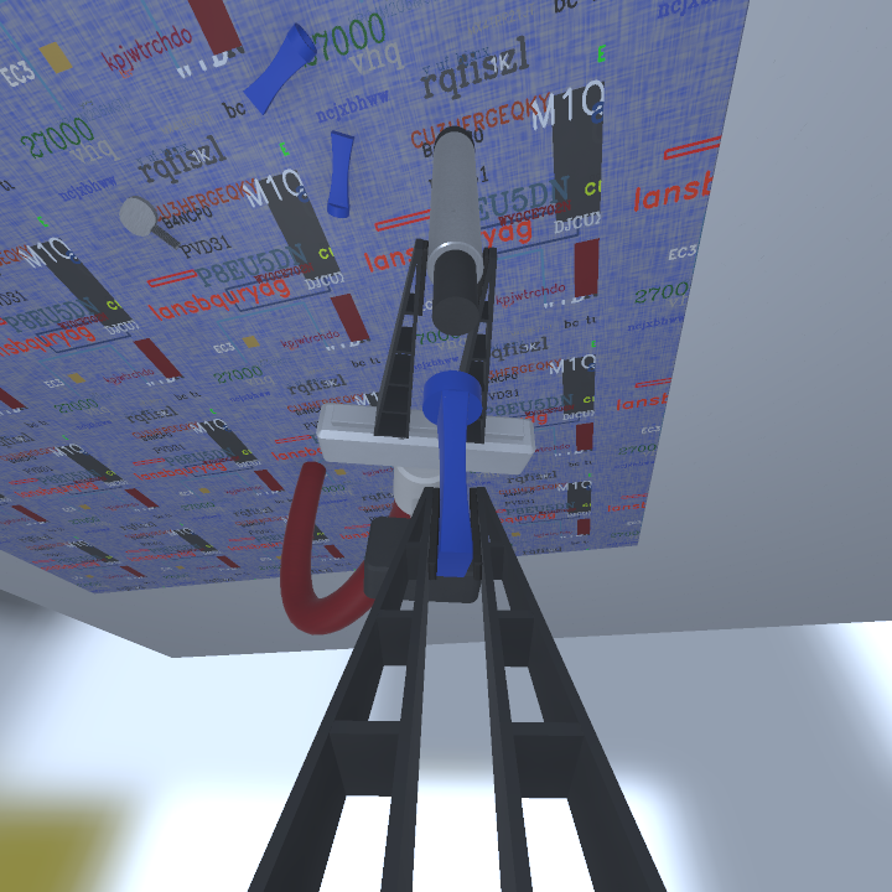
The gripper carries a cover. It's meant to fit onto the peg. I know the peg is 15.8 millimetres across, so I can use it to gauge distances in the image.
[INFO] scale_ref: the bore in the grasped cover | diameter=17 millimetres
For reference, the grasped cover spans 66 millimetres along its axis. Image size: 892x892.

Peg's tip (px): (455, 317)
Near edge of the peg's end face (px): (455, 296)
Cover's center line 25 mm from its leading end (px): (452, 445)
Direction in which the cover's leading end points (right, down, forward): [0.01, -0.81, 0.58]
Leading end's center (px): (452, 390)
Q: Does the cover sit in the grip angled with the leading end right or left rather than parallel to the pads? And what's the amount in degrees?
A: 0 deg
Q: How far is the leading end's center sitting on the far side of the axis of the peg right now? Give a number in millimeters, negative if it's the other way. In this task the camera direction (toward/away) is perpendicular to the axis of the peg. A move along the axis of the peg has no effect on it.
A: 25.8
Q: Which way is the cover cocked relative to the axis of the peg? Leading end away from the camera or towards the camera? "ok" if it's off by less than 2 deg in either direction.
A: ok
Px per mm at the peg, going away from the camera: 2.5
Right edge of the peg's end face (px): (479, 317)
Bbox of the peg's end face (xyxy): [432, 296, 479, 335]
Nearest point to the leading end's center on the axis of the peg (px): (455, 335)
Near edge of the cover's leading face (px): (452, 369)
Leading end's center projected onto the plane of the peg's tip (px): (452, 373)
